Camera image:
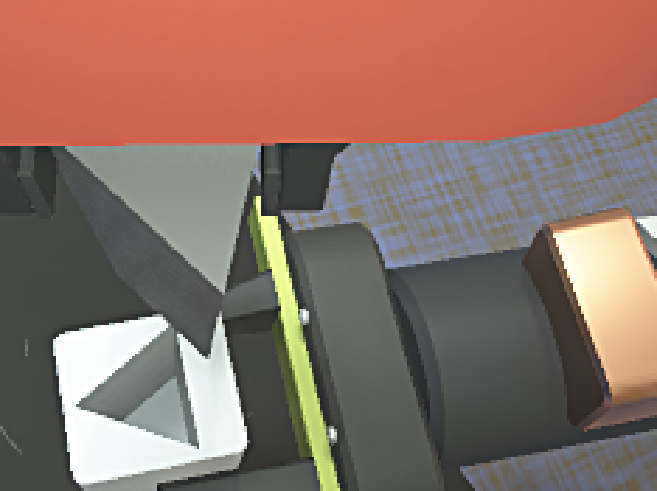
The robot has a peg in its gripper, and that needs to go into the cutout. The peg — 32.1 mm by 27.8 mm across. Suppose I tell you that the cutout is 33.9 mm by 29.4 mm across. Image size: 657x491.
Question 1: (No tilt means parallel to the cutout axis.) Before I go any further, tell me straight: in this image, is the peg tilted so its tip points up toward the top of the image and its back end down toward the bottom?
Yes
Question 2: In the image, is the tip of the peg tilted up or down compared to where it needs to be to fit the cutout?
up
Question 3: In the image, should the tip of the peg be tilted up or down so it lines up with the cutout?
down
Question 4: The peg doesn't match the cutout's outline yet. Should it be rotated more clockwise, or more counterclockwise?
It should be rotated more counterclockwise.
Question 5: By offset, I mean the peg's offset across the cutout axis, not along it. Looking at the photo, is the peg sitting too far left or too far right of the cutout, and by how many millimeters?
Too far right, 9.4 mm
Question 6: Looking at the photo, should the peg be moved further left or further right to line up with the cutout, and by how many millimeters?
Further left, 9.4 mm
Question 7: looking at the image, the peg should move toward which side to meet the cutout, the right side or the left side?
the left side
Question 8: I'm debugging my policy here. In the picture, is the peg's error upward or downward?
Upward
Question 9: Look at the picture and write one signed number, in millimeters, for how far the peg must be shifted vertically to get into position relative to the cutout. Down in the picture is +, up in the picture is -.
+24.6 mm
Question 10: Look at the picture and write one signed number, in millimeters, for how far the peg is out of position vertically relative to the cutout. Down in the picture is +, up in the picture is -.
-24.6 mm
